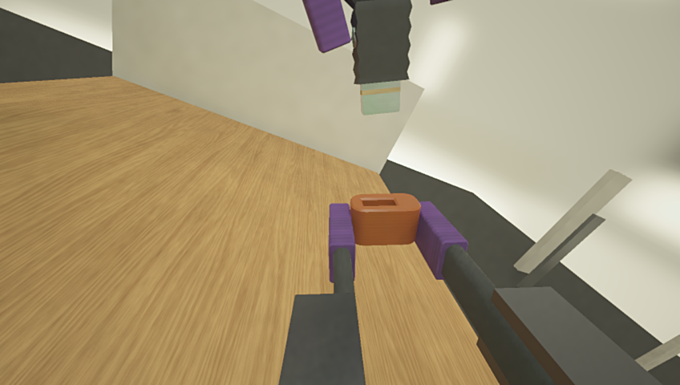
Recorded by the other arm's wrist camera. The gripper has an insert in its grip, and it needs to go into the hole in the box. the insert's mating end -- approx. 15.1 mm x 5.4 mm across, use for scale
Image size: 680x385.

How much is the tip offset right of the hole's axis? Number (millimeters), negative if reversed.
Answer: -2.5

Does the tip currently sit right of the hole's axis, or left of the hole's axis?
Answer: left

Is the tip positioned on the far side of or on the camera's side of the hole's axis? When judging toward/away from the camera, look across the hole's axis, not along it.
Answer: camera's side

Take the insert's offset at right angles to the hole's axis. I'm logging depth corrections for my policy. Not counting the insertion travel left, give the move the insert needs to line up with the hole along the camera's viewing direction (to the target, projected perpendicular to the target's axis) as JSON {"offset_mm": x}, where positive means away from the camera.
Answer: {"offset_mm": 1.8}

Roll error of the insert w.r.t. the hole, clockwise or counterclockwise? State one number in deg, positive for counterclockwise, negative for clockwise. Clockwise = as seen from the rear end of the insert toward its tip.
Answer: 2

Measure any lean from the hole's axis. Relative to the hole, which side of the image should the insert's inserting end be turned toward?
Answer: Left

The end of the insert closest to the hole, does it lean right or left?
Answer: It leans right.

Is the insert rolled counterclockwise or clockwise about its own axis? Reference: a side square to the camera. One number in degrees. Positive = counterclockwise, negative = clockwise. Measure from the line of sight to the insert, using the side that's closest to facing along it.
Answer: 13

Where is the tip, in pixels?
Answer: (380, 112)

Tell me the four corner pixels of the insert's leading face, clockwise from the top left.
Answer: (362, 113), (395, 110), (398, 111), (364, 115)

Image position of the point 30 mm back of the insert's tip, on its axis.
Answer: (379, 26)

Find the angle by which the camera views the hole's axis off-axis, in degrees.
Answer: 62°

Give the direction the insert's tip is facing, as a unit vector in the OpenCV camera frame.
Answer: [0.09, 0.89, 0.44]

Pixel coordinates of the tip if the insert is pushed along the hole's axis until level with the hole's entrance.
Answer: (373, 202)
